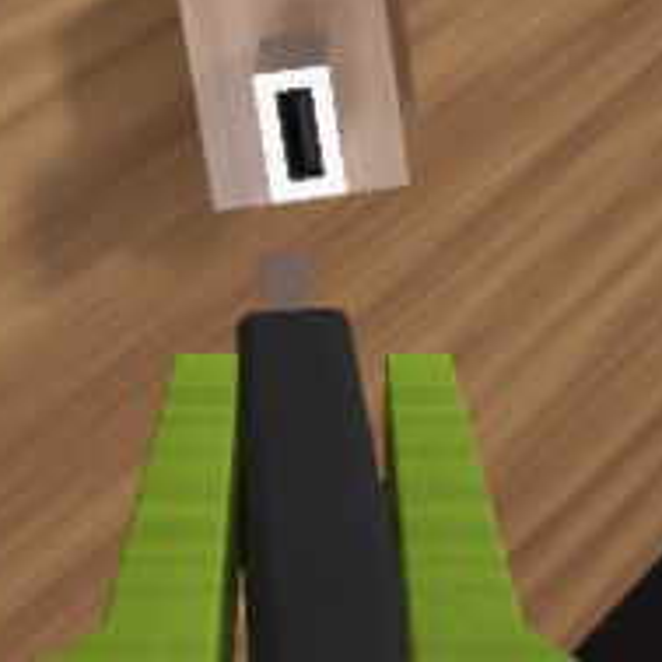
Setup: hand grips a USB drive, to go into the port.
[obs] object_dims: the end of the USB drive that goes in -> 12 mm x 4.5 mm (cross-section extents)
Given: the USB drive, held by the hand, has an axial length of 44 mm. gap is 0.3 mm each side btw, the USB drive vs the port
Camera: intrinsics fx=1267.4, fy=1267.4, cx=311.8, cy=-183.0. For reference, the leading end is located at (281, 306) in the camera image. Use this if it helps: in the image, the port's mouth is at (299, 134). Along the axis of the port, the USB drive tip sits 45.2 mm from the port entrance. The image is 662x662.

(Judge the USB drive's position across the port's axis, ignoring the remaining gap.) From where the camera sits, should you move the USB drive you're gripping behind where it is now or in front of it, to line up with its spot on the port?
Behind

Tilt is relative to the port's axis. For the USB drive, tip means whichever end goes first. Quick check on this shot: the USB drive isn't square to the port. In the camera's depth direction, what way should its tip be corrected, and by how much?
Away from the camera, 7°

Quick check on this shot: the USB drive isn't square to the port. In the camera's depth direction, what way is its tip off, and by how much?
Toward the camera, 7°

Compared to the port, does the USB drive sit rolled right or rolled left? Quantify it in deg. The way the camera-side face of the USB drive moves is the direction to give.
right, 8°

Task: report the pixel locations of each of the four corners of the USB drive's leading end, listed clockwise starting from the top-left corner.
(256, 250), (306, 247), (305, 360), (257, 363)

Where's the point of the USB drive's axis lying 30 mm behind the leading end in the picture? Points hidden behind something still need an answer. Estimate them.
(314, 583)

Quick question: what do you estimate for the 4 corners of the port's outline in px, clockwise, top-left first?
(272, 90), (312, 85), (326, 178), (287, 183)

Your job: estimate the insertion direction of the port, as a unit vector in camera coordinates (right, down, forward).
[0.02, -0.15, 0.99]

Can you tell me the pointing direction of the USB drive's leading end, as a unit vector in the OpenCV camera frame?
[-0.10, -0.27, 0.96]

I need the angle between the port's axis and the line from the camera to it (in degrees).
22°

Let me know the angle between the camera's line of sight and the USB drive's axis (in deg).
37°

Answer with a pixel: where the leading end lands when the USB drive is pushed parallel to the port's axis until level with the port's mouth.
(296, 118)
